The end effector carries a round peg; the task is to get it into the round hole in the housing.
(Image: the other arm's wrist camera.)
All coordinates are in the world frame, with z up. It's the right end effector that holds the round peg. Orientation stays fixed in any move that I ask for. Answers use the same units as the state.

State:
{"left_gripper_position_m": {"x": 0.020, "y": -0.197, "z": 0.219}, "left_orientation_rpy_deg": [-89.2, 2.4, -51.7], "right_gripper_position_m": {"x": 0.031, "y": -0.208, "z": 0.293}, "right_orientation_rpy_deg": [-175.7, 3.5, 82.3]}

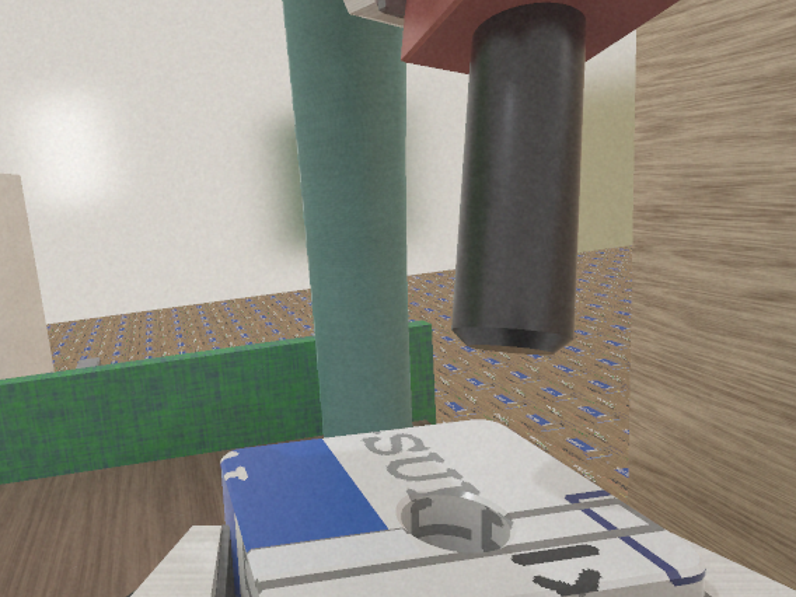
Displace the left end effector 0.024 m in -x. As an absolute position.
{"x": -0.004, "y": -0.197, "z": 0.219}
